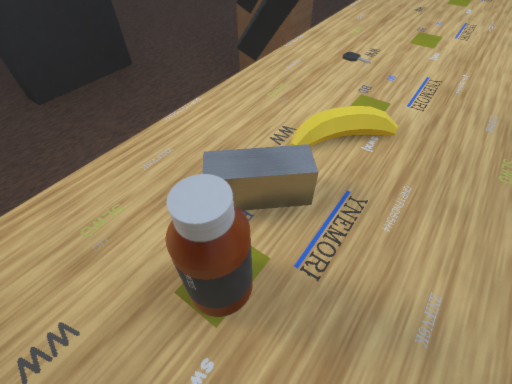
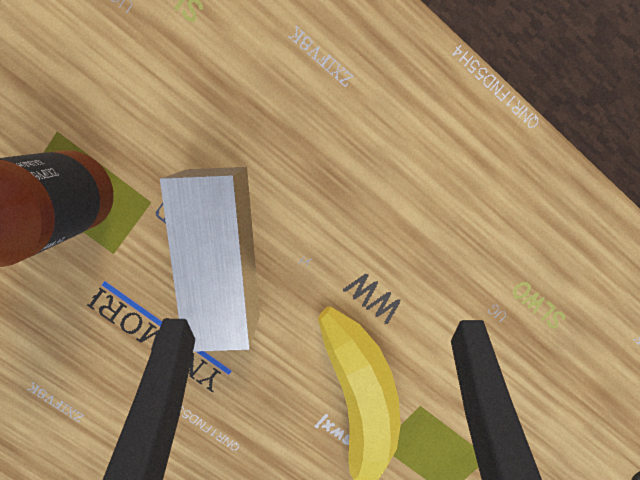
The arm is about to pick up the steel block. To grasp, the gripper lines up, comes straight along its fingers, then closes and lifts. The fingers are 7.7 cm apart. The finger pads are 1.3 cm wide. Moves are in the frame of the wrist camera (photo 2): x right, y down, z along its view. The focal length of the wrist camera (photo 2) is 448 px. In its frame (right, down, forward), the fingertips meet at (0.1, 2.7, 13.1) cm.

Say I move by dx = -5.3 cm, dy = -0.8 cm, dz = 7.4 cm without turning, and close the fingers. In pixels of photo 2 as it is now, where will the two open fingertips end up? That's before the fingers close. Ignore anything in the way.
(122, 281) and (289, 281)

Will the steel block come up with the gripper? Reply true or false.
true

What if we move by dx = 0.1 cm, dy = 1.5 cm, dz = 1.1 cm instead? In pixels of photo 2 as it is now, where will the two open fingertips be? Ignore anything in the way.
(205, 368) and (449, 370)

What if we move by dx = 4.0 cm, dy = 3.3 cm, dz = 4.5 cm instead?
(326, 389) and (522, 391)

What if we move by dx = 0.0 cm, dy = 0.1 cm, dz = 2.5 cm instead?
(212, 317) and (433, 318)

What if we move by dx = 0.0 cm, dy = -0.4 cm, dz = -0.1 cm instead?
(190, 318) and (456, 320)
